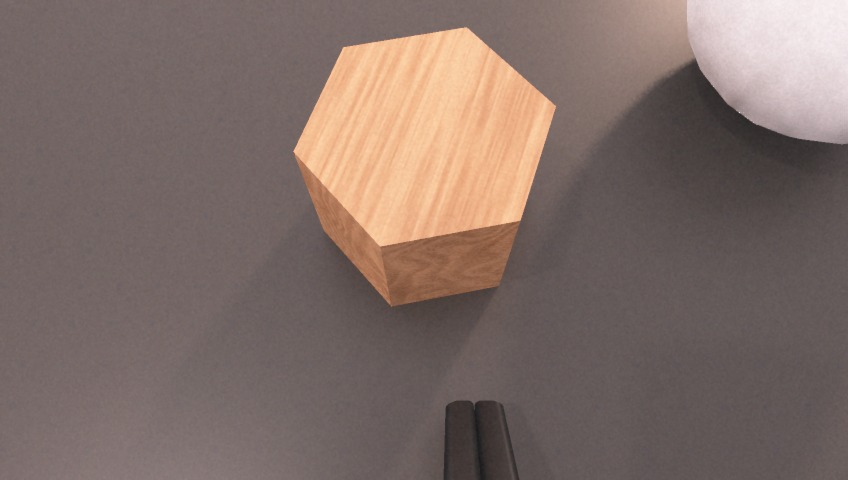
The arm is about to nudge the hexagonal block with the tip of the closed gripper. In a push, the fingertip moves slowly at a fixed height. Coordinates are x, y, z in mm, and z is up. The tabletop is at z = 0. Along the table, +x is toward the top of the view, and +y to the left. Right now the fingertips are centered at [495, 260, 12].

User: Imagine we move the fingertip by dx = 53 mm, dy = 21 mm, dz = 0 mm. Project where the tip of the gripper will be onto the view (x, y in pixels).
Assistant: [383, 191]

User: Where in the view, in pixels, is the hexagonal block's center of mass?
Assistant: [426, 175]

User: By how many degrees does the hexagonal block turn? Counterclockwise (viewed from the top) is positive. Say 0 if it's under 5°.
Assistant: -29

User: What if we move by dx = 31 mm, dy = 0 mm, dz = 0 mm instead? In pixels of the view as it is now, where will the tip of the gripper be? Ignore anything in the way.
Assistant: [470, 273]

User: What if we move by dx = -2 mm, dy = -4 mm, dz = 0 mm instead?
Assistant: [491, 418]
